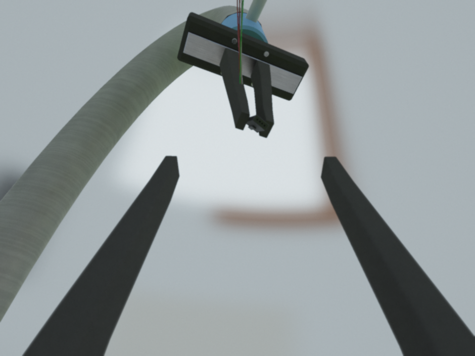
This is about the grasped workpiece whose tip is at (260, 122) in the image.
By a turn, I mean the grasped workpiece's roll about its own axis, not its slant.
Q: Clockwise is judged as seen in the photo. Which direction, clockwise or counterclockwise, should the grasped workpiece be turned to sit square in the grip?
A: Counterclockwise
